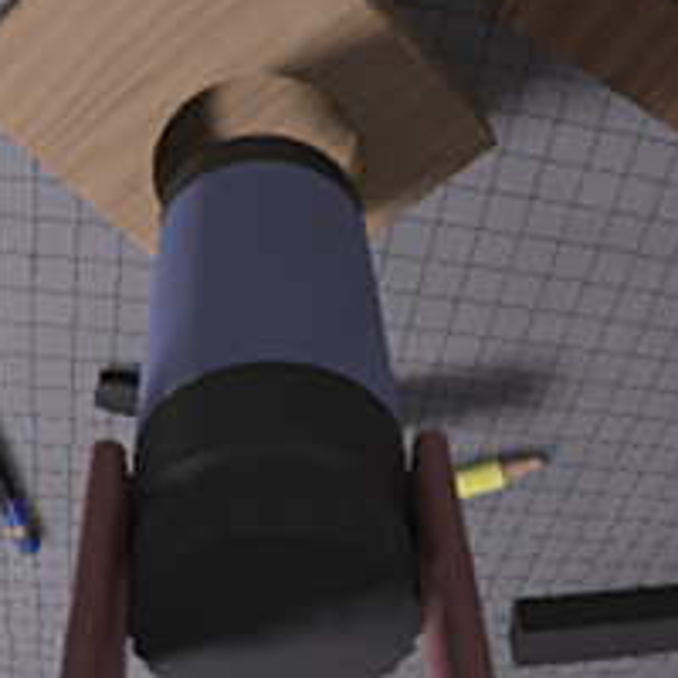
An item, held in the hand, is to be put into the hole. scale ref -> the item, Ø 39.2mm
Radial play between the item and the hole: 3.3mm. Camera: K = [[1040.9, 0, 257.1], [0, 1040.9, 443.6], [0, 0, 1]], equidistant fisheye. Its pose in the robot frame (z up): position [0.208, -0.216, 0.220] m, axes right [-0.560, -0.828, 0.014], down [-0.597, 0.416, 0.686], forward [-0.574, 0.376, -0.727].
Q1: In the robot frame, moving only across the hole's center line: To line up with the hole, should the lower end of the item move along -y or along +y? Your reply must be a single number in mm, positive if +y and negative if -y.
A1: 0.6
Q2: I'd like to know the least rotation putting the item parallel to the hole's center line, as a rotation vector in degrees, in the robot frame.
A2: [0, 0, 0]
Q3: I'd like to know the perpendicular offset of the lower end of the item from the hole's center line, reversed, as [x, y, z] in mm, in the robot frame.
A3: [-1.1, 0.6, 0.0]
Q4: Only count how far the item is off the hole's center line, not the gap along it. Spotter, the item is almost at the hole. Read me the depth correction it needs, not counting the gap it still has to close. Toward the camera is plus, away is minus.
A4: -1.2 mm
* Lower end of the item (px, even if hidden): [261, 218]
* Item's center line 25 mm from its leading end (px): [263, 291]
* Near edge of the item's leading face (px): [258, 138]
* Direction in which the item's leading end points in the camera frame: [-0.01, -0.69, 0.73]
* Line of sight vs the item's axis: 31 deg
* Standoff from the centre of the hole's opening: 20.9 mm
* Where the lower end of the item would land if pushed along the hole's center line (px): [259, 168]
